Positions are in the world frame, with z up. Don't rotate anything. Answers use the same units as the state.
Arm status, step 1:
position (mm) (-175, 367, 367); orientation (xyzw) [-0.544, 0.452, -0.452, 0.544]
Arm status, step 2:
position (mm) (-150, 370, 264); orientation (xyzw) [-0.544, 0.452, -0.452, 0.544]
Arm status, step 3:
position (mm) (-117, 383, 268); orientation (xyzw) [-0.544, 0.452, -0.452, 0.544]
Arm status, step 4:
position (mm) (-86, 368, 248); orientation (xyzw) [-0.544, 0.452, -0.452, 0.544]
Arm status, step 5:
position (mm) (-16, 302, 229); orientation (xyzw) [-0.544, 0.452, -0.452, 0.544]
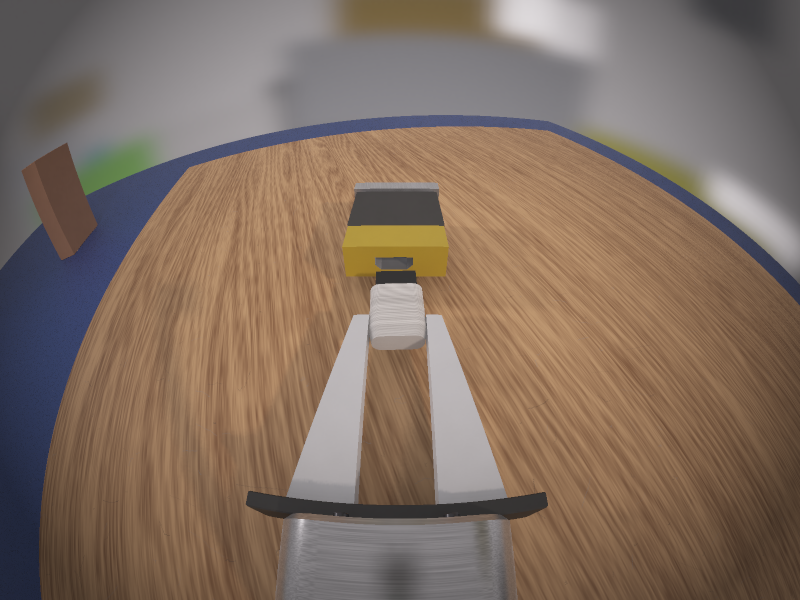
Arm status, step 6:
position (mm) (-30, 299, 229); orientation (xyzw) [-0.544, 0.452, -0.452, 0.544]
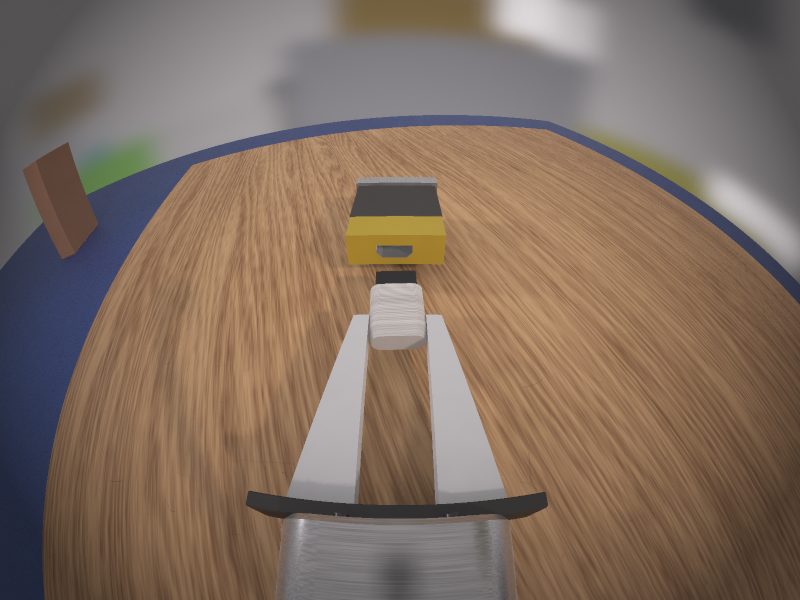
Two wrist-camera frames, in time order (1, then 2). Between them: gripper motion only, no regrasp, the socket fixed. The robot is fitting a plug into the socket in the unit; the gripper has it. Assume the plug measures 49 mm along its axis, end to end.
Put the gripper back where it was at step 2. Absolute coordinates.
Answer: (-150, 370, 264)
